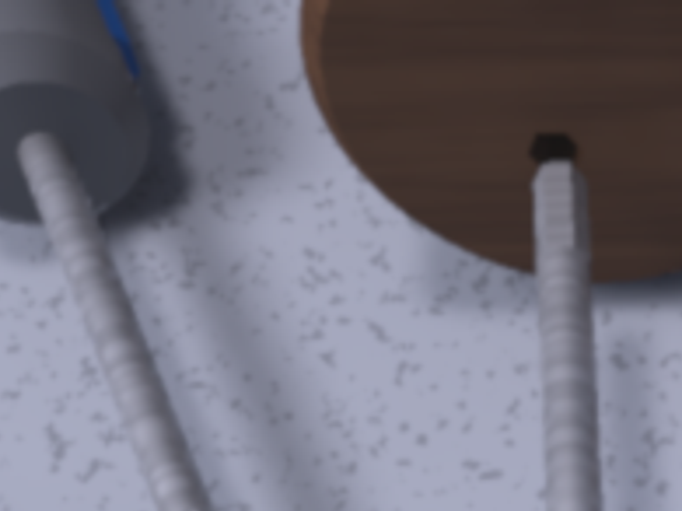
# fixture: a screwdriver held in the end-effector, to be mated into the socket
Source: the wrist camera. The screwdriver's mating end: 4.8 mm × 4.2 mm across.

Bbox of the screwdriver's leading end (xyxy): [534, 160, 585, 197]
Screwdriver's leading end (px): (560, 179)
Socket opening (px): (556, 153)
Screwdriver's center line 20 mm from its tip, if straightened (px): (547, 358)
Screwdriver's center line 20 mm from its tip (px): (567, 356)

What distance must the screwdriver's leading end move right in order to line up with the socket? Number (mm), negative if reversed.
-1

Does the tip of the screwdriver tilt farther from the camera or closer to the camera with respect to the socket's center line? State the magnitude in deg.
1.7 deg farther
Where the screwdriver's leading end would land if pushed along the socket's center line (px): (562, 153)
